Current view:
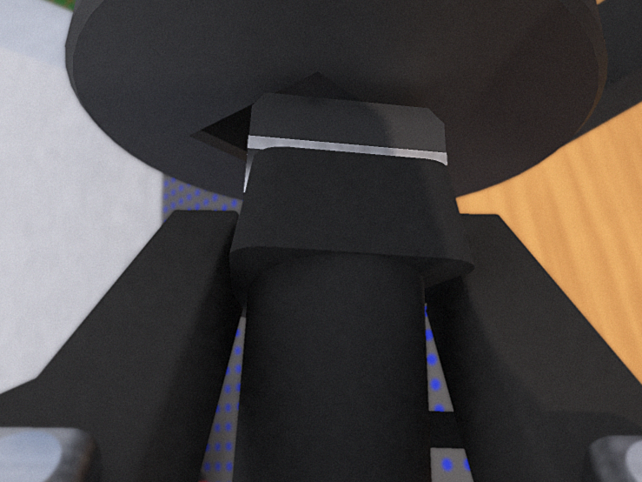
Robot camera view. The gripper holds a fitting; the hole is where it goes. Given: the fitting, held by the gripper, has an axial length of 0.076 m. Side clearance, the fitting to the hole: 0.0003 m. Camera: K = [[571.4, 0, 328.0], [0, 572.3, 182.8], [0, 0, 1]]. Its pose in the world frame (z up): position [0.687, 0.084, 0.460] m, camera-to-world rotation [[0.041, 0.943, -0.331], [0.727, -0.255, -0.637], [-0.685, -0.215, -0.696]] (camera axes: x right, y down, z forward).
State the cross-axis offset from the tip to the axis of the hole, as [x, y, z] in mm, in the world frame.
[0.1, -5.7, -1.3]
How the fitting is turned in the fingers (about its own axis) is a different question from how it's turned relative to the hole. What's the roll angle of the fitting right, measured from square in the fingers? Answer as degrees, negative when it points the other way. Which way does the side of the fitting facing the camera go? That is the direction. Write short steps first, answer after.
Across its tip, its midline runs from [263, 132] to [407, 145]
Square in the fingers, that would run from [263, 136] to [409, 140]
So it's rolled about 7° right
=> +7
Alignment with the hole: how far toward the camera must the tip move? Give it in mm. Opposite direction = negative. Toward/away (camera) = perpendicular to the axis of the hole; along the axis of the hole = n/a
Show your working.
Tip at [336, 138], hole at [312, 142]
Gap along the axis ≈ 1.9 mm
Pushed straight in, it lands at [336, 125]
Its miss has a component of 17.7 px toward the camera
Scale that way ≈ 3.62 px/mm
Offset = 17.7 / 3.62 = 4.9 mm
=> -4.9
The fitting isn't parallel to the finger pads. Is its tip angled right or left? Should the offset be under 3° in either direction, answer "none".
none
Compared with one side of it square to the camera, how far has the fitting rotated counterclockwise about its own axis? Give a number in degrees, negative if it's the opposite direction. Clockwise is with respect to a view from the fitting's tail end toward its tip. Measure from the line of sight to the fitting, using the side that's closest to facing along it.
-8
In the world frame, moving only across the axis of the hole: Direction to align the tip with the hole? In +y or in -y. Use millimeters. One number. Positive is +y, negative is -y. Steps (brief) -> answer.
Move right ≈ -3.1 mm, along [0.07, 0.71, -0.70]
Move away from the camera ≈ 4.9 mm, along [0.07, -0.70, -0.71]
y: -3.1 × 0.71 + 4.9 × -0.7 = -5.6 mm
=> -5.6
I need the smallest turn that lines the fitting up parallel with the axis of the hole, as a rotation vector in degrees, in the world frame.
[0, 0, 0]
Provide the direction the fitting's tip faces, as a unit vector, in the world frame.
[-0.99, 0.00, -0.10]
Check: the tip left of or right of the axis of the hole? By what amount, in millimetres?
Right, 3.1 mm
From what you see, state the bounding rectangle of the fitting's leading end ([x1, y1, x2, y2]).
[261, 92, 428, 174]
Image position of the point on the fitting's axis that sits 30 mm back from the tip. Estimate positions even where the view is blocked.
[329, 389]
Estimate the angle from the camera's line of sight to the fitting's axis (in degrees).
62°
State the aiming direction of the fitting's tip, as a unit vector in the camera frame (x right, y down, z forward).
[0.03, -0.92, 0.40]
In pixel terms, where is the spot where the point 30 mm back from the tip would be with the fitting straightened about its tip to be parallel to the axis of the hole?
[329, 389]
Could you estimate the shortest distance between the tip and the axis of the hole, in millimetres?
5.8 mm
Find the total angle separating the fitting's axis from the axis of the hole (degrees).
0°
